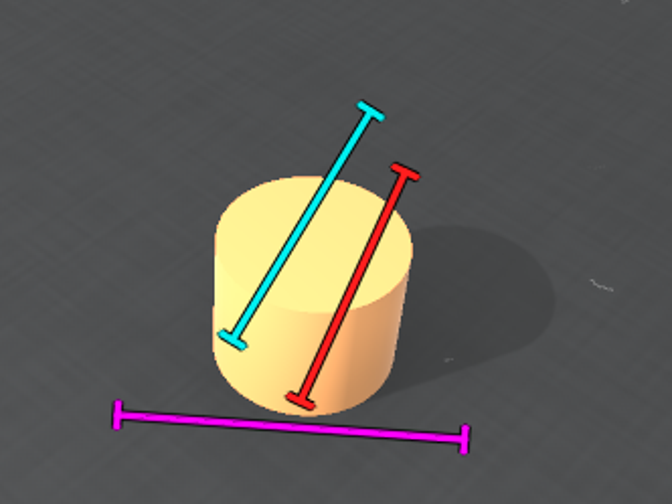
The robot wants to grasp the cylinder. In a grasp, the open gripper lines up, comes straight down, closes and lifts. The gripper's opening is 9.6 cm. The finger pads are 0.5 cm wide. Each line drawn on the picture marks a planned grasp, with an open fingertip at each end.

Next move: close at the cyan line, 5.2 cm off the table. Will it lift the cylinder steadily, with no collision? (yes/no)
no
